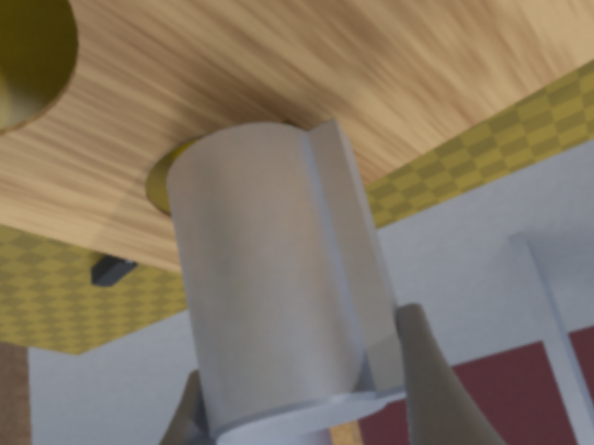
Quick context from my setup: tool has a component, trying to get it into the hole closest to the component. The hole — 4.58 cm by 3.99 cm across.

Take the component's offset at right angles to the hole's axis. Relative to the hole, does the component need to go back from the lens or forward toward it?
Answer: Back from the lens, 12.1 mm.
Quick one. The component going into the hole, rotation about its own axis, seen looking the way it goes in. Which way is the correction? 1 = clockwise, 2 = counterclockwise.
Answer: 2
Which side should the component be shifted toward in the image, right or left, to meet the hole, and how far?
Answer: Left, 5.5 mm
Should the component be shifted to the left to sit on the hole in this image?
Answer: Yes
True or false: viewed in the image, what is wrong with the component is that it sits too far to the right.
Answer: True
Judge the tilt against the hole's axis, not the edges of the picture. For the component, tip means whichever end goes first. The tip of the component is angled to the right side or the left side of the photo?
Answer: It is angled to the left side.
